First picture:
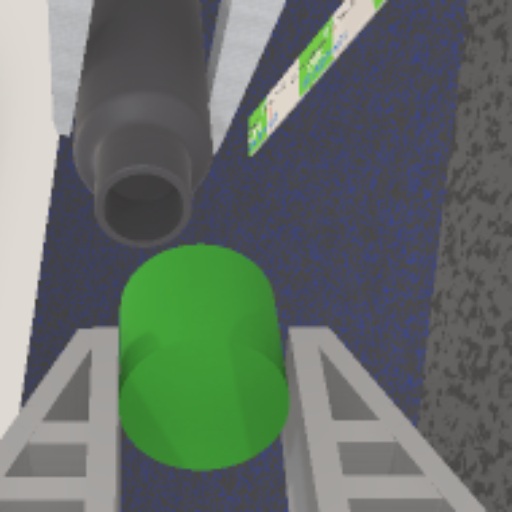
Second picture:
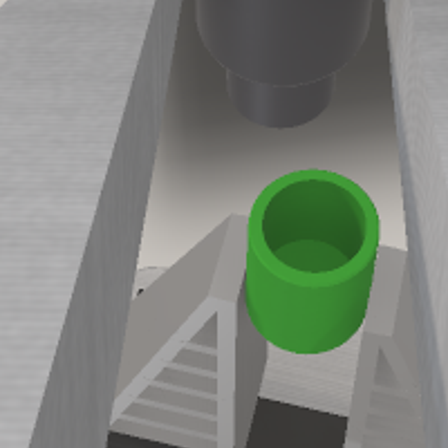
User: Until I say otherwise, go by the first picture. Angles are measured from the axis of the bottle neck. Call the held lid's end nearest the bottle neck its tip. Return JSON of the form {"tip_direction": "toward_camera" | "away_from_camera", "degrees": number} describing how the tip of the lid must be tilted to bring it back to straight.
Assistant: {"tip_direction": "toward_camera", "degrees": 4.2}
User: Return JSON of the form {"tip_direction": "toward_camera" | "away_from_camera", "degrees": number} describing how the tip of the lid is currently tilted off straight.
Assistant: {"tip_direction": "away_from_camera", "degrees": 4.2}
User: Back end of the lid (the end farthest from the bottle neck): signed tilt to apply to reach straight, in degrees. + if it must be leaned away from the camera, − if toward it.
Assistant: 4.2°
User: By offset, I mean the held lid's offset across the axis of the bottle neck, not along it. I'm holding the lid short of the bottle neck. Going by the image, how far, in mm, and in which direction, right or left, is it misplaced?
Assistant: 6.2 mm, right
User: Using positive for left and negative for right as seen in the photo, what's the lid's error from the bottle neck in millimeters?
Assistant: -6.2 mm
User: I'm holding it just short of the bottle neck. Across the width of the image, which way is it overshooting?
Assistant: To the right.
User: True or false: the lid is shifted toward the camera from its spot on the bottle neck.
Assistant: True
